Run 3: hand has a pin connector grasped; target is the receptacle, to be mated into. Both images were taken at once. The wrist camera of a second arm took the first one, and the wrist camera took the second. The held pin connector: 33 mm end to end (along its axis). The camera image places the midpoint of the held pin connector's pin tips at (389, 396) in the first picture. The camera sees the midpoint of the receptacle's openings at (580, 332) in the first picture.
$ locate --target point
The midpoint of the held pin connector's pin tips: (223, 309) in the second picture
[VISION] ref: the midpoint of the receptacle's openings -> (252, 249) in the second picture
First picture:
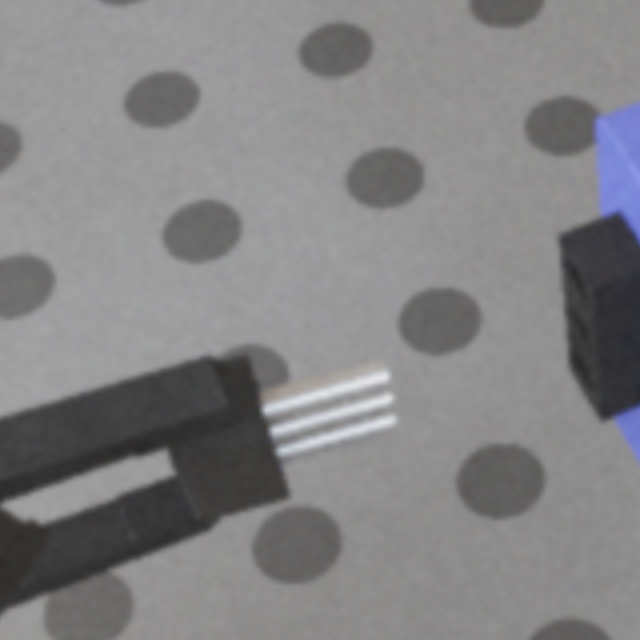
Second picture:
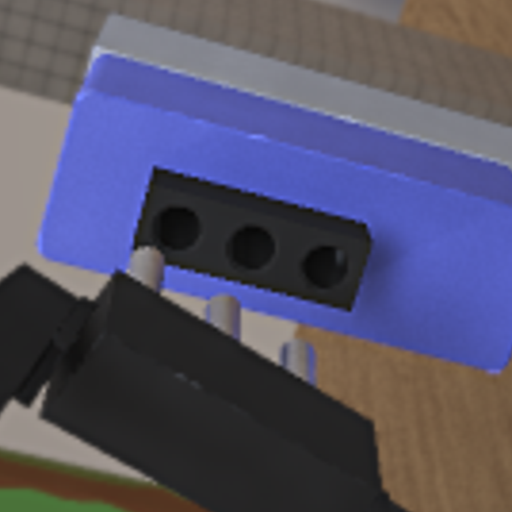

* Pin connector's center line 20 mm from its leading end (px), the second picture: (218, 392)
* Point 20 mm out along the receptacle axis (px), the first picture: (463, 380)
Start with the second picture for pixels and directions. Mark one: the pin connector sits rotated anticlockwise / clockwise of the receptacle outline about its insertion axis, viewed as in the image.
clockwise
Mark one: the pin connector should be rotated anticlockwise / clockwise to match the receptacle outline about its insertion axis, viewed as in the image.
anticlockwise
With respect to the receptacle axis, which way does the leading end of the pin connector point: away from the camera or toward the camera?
Toward
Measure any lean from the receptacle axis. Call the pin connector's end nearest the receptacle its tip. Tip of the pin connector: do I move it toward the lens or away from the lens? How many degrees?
Away from the lens, 8°
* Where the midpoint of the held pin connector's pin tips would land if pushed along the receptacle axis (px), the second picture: (222, 235)
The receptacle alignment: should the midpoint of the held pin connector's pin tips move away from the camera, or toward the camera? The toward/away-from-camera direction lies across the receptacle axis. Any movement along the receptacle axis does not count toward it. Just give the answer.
Away
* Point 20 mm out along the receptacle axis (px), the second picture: (256, 293)
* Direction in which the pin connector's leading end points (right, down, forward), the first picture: [0.96, -0.26, 0.10]
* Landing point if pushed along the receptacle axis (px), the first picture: (581, 316)
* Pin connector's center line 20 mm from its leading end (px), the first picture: (261, 431)
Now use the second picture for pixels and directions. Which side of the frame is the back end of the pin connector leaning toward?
Left
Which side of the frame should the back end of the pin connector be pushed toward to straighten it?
Right
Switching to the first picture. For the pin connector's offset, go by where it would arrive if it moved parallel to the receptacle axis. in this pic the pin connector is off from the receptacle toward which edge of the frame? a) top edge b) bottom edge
a
